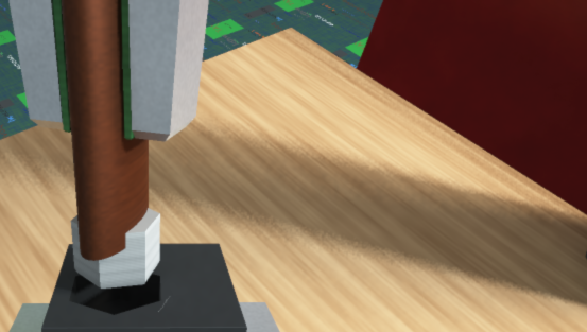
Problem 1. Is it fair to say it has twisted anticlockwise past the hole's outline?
No
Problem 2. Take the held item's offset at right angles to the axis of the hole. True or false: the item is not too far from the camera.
False
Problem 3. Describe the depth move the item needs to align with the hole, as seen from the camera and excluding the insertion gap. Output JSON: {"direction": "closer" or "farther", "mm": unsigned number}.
{"direction": "closer", "mm": 4.3}
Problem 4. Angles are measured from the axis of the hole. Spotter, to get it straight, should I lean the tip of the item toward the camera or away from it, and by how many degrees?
Toward the camera, 3°
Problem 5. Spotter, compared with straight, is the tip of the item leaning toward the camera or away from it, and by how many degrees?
Away from the camera, 3°
